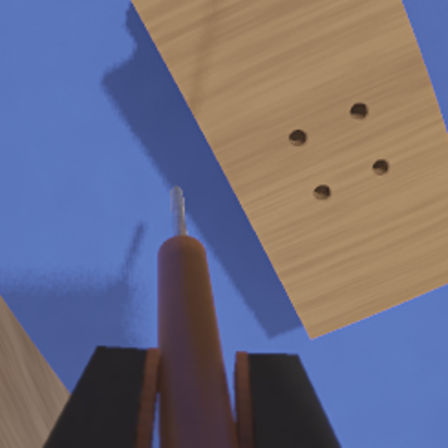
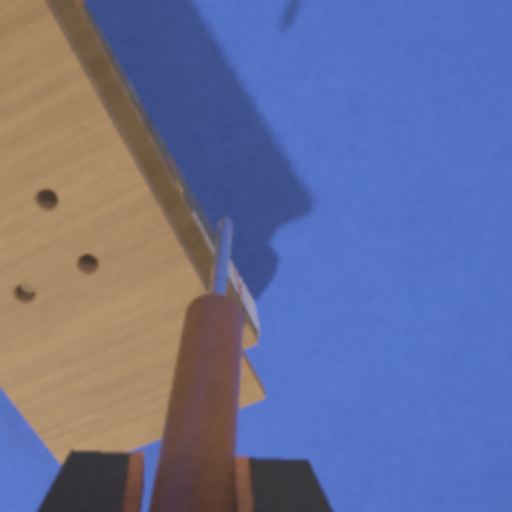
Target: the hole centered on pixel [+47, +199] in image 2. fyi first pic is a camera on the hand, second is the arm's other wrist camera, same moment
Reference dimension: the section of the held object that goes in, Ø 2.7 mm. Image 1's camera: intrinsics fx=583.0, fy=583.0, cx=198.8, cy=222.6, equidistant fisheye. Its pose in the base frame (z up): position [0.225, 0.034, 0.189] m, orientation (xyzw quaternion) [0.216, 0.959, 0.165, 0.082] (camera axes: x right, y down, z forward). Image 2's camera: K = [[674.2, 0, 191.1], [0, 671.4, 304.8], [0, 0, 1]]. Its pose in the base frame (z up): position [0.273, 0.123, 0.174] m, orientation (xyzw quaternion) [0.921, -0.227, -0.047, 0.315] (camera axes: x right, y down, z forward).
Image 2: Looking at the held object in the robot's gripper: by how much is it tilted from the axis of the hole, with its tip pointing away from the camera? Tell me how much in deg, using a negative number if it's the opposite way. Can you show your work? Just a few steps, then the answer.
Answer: Tip at [226, 215]
50 mm back along its center line: [205, 386]
If it were straight, that would be at [238, 363]
The difference has a component of 31.6 px away from the camera
At about 6.74 px/mm, that's 31.6 / 6.74 = 4.7 mm
Its rear end leans asin(4.7 / 50) = 5° that way, so its tip points toward the camera
Final answer: -5

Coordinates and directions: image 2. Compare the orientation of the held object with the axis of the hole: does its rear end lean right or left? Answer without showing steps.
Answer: Left

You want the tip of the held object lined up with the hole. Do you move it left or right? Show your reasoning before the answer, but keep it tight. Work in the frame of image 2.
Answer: Tip at [226, 215], hole at [47, 199]
Gap along the axis ≈ 1.7 mm
Pushed straight in, it lands at [226, 212]
Its miss has a component of 177.2 px right
Scale that way ≈ 5.31 px/mm
Offset = 177.2 / 5.31 = 33.4 mm
Final answer: Left
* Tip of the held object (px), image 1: [176, 185]
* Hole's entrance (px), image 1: [322, 193]
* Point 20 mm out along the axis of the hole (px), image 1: [338, 236]
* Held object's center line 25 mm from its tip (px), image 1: [179, 233]
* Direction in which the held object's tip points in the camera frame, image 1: [-0.07, -0.42, 0.91]
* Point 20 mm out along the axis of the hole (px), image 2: [22, 241]
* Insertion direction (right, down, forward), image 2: [0.01, -0.48, 0.88]
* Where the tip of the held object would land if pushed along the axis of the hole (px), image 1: [176, 182]
